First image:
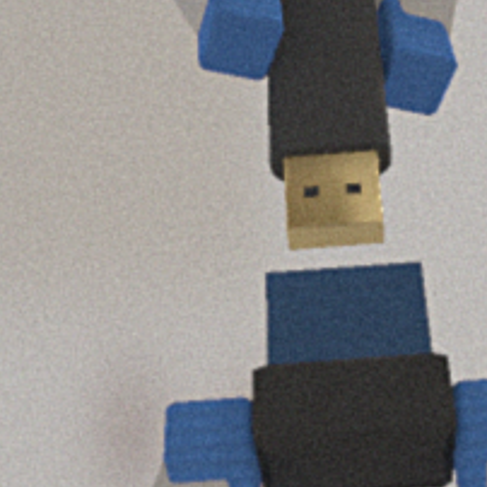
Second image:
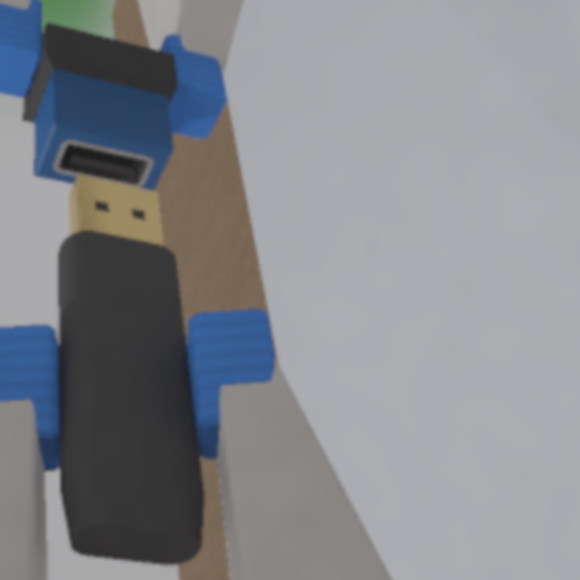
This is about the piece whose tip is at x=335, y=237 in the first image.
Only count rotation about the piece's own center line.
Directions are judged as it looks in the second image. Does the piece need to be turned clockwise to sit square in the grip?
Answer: No
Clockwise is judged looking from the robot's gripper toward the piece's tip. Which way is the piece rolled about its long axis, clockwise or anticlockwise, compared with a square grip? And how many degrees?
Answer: 22° clockwise
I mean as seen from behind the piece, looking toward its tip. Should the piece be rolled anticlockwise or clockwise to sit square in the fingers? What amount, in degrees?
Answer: 22° anticlockwise
